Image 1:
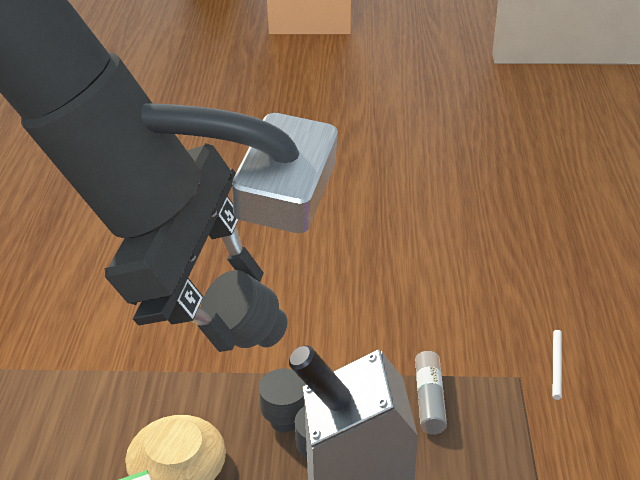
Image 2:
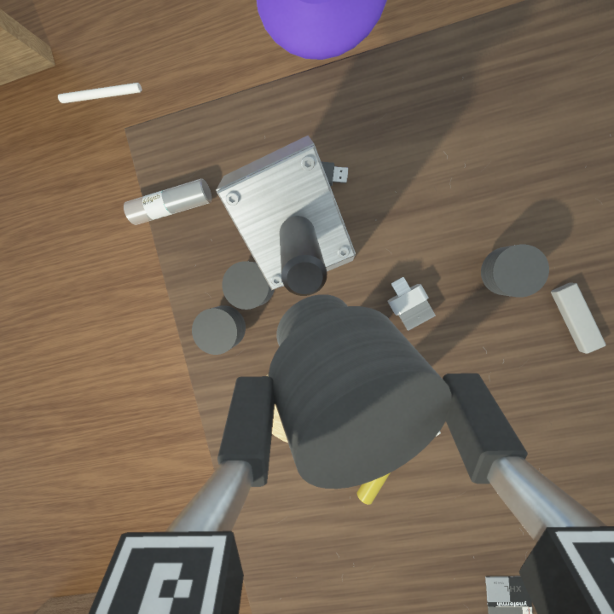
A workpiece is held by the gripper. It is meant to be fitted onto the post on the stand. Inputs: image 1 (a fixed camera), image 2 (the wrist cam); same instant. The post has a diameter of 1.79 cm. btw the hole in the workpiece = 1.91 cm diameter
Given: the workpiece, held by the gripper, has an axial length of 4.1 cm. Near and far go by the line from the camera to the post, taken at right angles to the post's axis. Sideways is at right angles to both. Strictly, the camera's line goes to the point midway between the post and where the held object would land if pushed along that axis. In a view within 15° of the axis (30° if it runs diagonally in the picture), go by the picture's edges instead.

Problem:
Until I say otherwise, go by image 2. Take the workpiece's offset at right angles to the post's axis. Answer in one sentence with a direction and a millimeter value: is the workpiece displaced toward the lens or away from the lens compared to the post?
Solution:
It is displaced 1.8 mm away from the lens.

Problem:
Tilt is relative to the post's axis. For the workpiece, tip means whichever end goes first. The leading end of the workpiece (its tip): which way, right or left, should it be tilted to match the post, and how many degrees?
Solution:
Right, 14°

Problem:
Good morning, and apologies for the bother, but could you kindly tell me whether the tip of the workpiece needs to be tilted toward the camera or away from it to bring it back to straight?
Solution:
Away
